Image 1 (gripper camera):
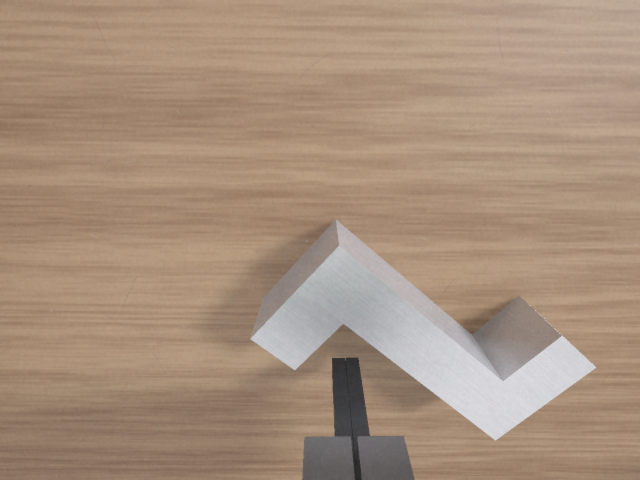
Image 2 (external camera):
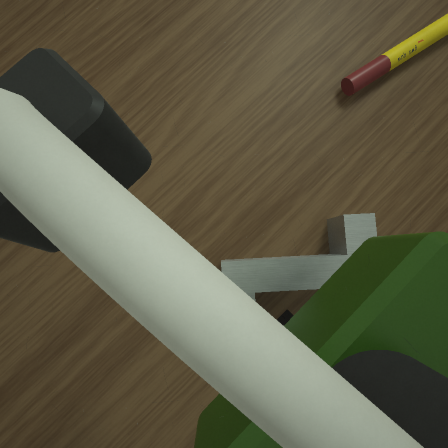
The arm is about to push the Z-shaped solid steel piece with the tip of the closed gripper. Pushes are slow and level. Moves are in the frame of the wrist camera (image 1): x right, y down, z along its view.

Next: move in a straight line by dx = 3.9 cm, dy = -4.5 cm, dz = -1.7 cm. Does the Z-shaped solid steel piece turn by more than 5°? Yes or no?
Yes
